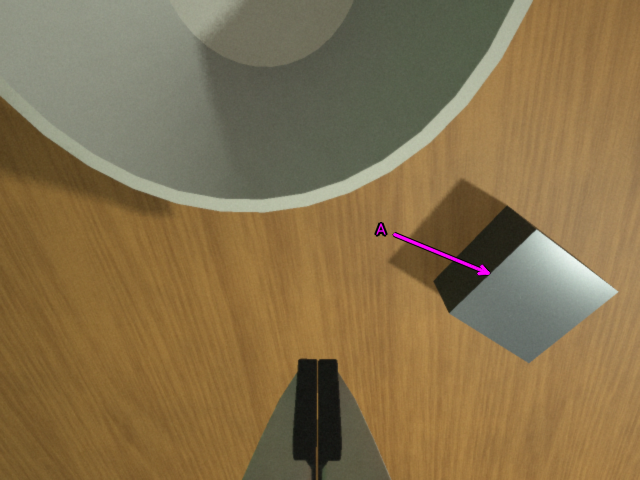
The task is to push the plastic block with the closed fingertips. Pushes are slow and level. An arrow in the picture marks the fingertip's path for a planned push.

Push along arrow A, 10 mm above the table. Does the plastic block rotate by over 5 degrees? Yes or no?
No
